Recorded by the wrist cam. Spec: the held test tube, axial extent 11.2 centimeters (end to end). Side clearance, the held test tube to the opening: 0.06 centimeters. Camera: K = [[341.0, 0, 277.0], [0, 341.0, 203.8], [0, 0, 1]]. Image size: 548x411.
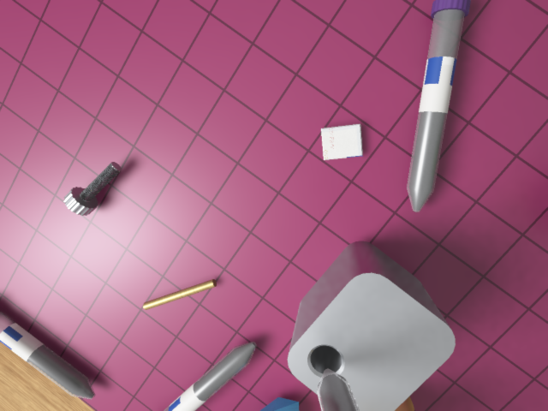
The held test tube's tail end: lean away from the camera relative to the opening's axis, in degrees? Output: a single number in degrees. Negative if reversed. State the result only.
-4
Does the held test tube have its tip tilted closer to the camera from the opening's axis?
No
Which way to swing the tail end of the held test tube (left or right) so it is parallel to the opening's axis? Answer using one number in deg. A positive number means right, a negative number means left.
-12
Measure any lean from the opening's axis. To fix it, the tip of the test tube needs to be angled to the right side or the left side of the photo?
It needs to be angled to the right side.
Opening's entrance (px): x=325, y=361
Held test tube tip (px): x=327, y=372
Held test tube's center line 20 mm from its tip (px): x=336, y=400
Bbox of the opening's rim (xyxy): [310, 347, 342, 376]
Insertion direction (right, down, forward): [0.16, -0.16, 0.97]
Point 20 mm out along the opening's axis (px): x=324, y=389
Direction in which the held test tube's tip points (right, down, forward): [-0.05, -0.10, 0.99]
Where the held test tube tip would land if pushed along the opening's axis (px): x=327, y=363
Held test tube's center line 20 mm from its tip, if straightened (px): x=326, y=402
